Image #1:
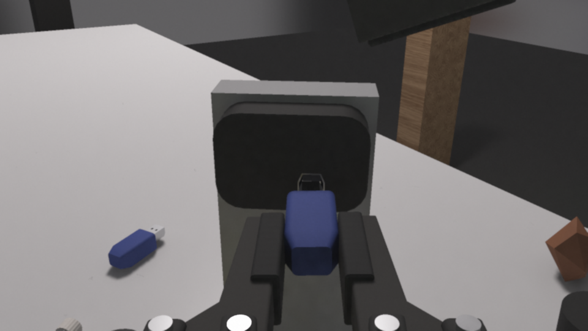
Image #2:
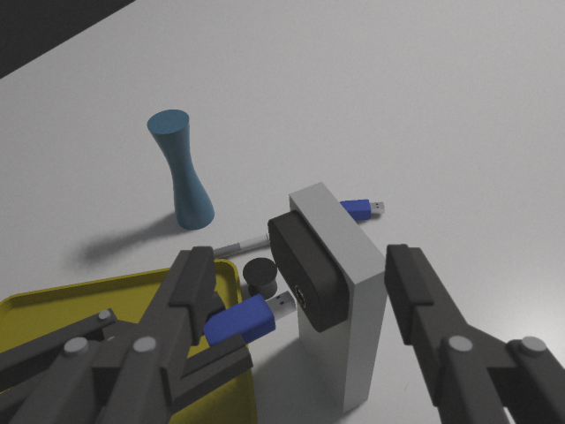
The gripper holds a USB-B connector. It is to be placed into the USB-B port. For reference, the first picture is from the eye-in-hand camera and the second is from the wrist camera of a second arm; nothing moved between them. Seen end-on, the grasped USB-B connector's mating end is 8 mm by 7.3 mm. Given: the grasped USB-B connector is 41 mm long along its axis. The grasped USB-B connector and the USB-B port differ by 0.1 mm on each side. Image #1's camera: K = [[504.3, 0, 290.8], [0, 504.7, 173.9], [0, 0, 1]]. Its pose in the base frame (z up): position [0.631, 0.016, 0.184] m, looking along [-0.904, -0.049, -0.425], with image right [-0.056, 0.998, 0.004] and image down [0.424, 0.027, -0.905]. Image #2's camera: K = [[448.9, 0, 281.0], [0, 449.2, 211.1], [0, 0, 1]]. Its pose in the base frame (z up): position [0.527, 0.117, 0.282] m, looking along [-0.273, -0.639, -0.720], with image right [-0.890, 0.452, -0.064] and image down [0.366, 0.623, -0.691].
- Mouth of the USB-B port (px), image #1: x=311, y=184
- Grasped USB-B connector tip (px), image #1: x=310, y=190
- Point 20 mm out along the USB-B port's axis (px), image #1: x=308, y=214
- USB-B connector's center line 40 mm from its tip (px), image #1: x=311, y=259
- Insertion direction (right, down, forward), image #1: [0.08, -0.42, 0.90]
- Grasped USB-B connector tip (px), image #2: x=291, y=299
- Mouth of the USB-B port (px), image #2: x=300, y=295
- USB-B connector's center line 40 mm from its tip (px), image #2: x=209, y=340
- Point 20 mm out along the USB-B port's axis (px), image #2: x=260, y=313
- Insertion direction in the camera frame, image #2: [0.90, -0.35, 0.26]
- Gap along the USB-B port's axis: 0.4 cm
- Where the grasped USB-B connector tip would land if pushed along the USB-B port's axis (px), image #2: x=300, y=295
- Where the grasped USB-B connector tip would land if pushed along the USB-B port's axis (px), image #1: x=311, y=184
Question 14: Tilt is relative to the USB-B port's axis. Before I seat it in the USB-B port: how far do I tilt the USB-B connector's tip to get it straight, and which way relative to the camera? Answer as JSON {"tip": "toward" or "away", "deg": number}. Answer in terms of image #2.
{"tip": "toward", "deg": 2}
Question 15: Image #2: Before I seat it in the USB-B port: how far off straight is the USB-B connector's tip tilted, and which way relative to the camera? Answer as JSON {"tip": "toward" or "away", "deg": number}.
{"tip": "away", "deg": 2}
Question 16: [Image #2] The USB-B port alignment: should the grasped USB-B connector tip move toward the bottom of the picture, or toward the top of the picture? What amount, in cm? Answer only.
0.0 cm
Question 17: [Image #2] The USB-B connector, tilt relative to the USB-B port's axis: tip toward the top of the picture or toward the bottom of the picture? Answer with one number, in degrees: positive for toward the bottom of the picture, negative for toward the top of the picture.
-2
